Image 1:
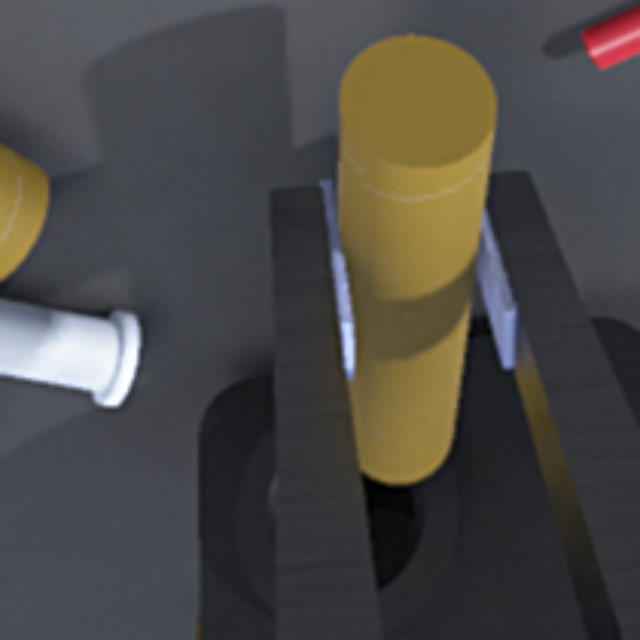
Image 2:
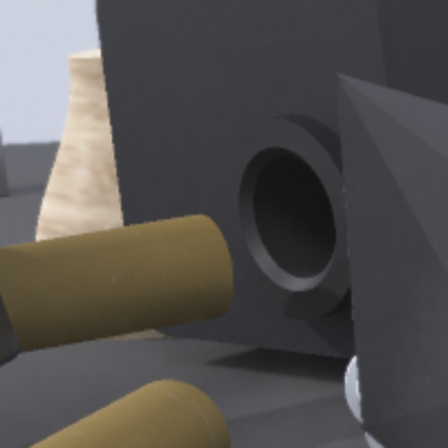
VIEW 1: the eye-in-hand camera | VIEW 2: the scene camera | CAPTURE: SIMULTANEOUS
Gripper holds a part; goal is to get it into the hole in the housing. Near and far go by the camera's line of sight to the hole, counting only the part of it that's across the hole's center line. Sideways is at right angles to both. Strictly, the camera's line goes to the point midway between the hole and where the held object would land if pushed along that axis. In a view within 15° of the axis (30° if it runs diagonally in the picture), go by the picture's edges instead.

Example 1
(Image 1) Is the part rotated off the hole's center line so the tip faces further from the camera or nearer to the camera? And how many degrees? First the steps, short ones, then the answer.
Tip at (394,420)
50 mm back along its center line: (408,233)
If it were straight, that would be at (327,237)
The difference has a component of 27.3 px nearer to the camera
At about 7.62 px/mm, that's 27.3 / 7.62 = 3.6 mm
Its rear end leans asin(3.6 / 50) = 4° that way, so its tip points further from the camera
Answer: further, 4°

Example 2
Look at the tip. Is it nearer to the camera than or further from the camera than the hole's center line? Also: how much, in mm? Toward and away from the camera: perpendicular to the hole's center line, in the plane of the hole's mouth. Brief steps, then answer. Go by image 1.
Image 1: tip at (394,420), hole at (345,507)
Image 2: tip at (207,265), hole at (286,218)
Let g be the gap along the axis, d the offset away from image 1's camera, and s the offset to the right in image 1
s ≈ 11.3 mm
In image 1 it looks 6.1 mm out along the axis: 0.38 g + 0.92 d - 0.06 s = 6.1
In image 2 it looks 14.3 mm out along the axis: 0.77 g - 0.07 d + 0.64 s = 14.3
Solving: g = 9.5 mm, d = 3.4 mm
Answer: further, 3.4 mm

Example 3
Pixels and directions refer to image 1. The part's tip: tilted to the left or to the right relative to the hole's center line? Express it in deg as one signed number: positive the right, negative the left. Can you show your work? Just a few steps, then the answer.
Tip at (394,420)
50 mm back along its center line: (408,233)
If it were straight, that would be at (327,237)
The difference has a component of 75.1 px to the right
At about 8.29 px/mm, that's 75.1 / 8.29 = 9.1 mm
Its rear end leans asin(9.1 / 50) = 10° that way, so its tip points to the left
Answer: -10
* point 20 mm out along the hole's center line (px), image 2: (191,240)
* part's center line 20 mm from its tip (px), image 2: (99,284)
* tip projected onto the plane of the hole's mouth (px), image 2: (252,255)
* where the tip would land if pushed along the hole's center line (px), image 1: (405,448)

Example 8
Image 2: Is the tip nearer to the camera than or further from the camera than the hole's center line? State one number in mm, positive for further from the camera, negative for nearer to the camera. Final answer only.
10.9
